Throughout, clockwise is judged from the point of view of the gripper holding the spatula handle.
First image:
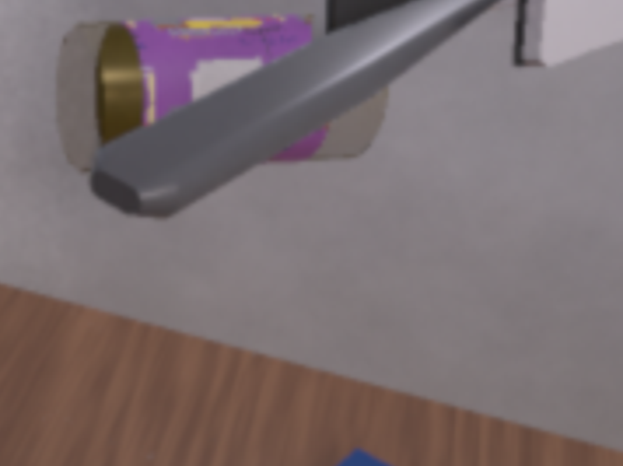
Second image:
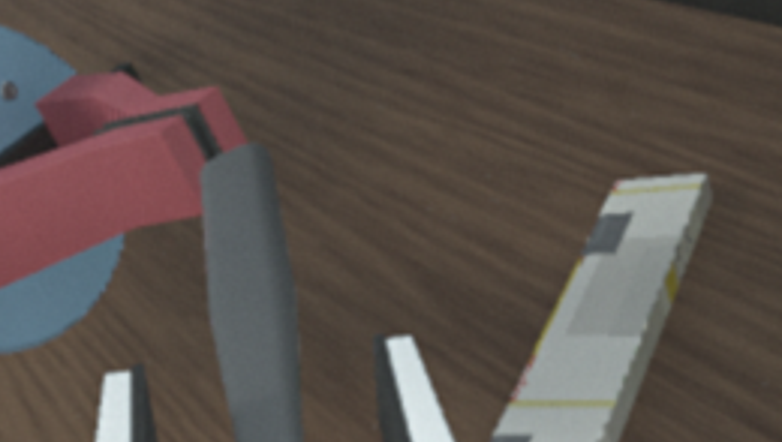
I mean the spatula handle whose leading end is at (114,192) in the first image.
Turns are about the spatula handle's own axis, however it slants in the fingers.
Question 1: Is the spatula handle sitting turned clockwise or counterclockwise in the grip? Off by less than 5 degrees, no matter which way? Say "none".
counterclockwise

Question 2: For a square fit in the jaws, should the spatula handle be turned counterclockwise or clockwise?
clockwise
